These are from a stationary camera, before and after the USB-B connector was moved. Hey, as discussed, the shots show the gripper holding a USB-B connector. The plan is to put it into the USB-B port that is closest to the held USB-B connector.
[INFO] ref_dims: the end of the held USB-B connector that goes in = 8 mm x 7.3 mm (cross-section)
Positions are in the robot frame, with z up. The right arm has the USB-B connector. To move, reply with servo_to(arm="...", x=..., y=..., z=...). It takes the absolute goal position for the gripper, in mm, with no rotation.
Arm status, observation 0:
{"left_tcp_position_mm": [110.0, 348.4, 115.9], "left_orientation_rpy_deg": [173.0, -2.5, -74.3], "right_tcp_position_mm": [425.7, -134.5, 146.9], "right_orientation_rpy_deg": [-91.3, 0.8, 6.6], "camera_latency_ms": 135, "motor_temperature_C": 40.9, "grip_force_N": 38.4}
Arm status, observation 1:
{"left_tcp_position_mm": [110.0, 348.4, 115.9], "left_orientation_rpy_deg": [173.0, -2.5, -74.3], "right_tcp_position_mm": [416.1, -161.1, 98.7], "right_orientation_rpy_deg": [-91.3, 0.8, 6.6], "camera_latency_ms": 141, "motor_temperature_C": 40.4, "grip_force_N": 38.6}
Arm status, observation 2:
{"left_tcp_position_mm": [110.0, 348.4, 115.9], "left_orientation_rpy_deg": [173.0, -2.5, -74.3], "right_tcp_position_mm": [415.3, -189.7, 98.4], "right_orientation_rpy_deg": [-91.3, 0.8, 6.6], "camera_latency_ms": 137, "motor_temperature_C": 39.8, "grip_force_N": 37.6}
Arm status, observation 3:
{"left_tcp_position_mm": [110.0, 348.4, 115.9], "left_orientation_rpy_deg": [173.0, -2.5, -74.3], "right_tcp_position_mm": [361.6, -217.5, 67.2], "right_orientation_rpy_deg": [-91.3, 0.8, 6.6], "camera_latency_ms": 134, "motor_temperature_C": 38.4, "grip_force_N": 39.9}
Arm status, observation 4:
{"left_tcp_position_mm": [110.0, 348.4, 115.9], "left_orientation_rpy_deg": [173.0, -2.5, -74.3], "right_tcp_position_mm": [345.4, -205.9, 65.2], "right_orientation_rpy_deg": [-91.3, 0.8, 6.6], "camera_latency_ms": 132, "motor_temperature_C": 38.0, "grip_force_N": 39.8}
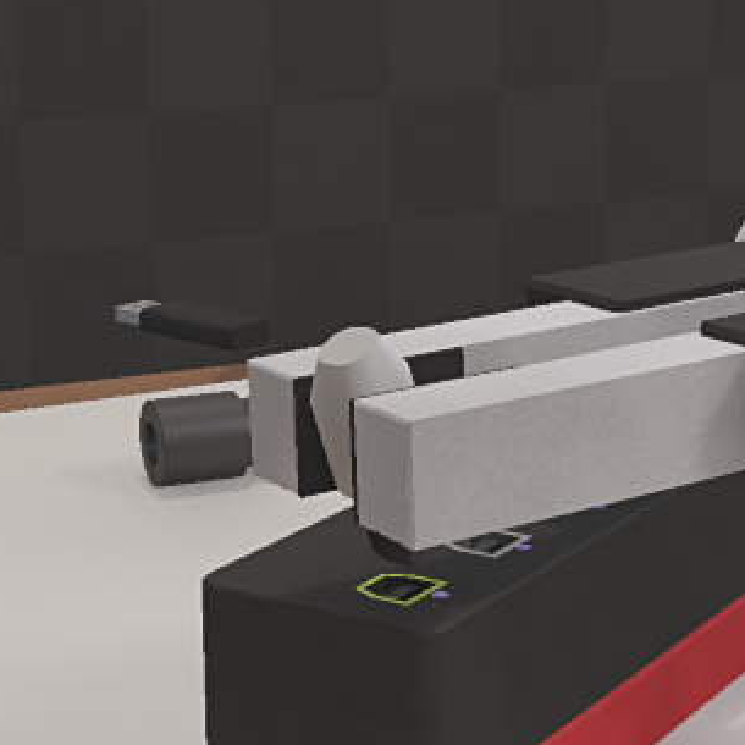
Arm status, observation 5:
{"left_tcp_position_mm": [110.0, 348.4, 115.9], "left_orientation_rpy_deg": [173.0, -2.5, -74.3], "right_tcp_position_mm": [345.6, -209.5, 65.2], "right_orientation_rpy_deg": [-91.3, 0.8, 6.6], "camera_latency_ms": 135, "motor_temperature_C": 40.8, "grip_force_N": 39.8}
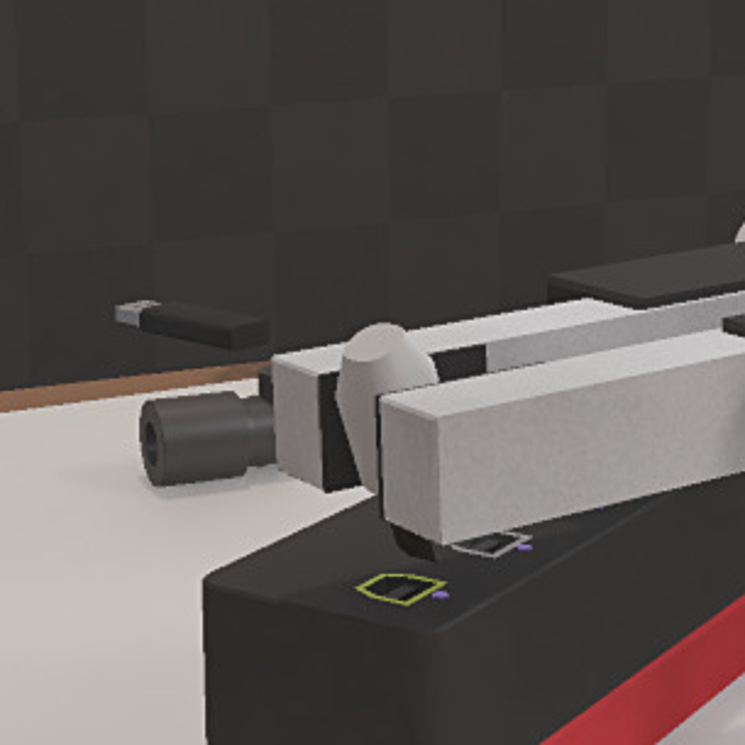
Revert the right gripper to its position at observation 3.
servo_to(arm="right", x=361.6, y=-217.5, z=67.2)
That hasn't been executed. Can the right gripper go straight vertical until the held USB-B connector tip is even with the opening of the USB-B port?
servo_to(arm="right", x=345.6, y=-209.5, z=56.6)
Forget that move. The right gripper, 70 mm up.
servo_to(arm="right", x=345.6, y=-209.5, z=135.2)
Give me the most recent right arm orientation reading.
[-91.3, 0.8, 6.6]
